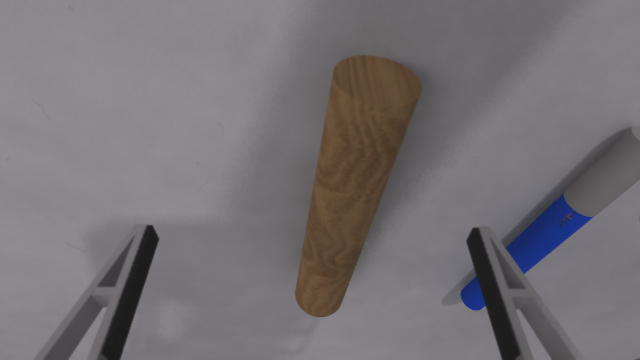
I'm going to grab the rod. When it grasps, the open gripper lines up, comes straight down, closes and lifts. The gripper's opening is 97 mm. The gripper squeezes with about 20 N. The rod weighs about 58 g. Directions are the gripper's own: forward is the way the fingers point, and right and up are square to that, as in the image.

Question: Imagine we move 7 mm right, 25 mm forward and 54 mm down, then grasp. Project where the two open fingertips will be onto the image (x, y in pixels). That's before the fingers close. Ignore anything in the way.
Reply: (221, 254) and (434, 255)

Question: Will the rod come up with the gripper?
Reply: No.
